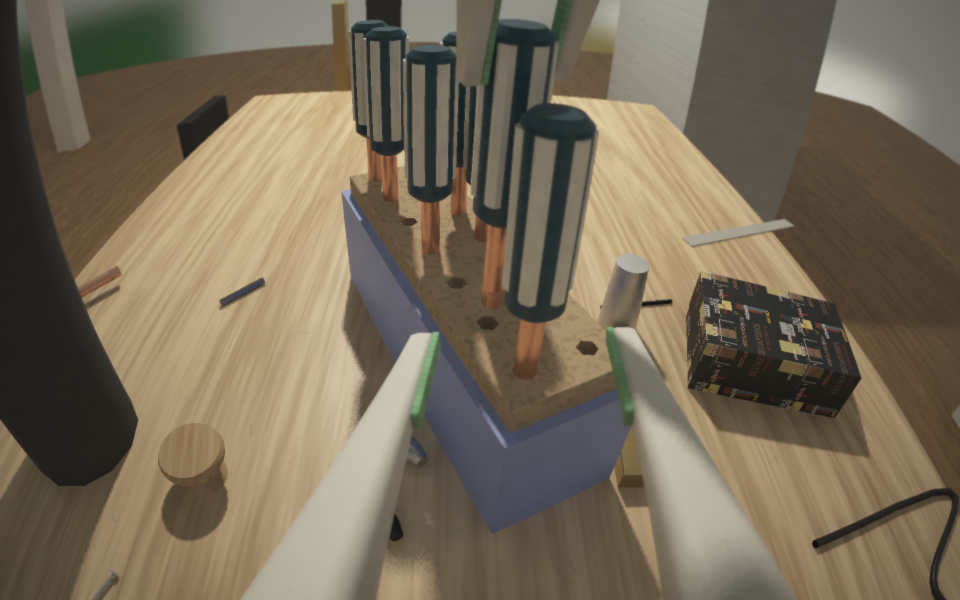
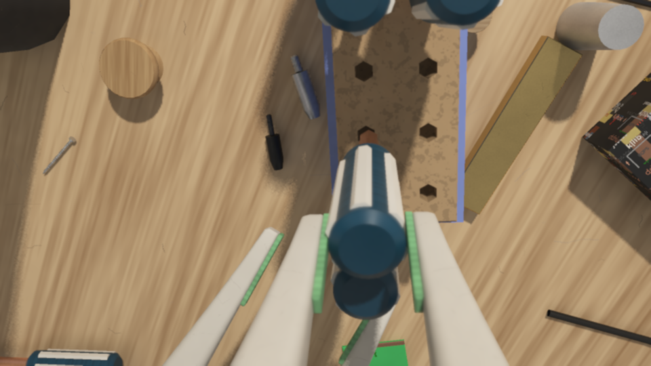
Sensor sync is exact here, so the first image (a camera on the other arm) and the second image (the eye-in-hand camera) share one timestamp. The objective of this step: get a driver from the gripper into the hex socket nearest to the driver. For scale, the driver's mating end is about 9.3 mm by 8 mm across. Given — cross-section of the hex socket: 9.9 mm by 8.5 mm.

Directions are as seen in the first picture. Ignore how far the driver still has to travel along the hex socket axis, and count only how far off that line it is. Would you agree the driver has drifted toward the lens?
No
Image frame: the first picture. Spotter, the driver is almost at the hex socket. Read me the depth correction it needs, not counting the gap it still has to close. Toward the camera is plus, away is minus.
+1.0 mm
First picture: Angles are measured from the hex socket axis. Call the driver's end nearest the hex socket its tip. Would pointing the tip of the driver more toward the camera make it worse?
No
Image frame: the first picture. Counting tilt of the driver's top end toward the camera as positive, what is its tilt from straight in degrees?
2°
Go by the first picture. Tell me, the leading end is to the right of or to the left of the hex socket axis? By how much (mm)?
right, 1.1 mm
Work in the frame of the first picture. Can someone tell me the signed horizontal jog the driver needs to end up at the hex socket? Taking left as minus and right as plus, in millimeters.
-1.1 mm
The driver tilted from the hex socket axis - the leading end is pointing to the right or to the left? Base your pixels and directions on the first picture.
left
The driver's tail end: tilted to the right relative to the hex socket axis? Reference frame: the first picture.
yes
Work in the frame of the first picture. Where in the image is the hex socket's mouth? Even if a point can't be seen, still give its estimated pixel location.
[487, 322]
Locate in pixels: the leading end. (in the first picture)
[491, 303]
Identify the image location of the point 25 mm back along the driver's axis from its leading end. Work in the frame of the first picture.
[497, 254]
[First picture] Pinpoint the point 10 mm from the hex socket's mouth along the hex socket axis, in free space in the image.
[489, 304]
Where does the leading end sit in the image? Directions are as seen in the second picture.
[368, 138]
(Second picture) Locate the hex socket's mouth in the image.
[366, 135]
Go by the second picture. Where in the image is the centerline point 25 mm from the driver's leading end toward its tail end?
[368, 154]
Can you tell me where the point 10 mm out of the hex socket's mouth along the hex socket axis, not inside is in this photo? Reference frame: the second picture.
[365, 139]
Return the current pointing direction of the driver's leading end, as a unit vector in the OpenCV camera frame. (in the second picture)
[0.08, -0.35, 0.93]
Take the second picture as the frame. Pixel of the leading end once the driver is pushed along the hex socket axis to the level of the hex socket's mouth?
[369, 134]
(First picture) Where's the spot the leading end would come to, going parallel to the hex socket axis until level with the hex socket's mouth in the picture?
[490, 321]
